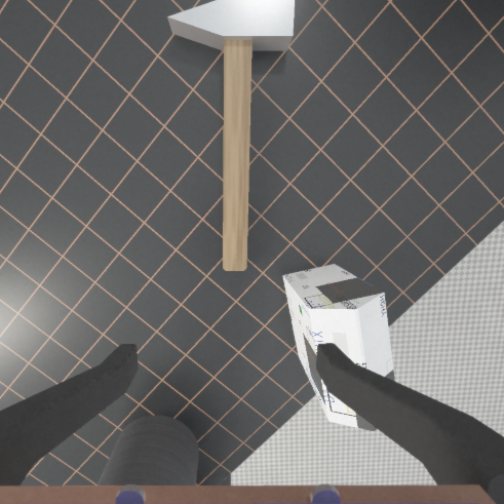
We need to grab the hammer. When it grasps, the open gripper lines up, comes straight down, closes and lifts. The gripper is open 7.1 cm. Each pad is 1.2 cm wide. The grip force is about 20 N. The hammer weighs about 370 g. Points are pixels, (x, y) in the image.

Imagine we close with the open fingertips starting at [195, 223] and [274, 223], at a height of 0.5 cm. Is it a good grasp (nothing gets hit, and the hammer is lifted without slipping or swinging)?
No.
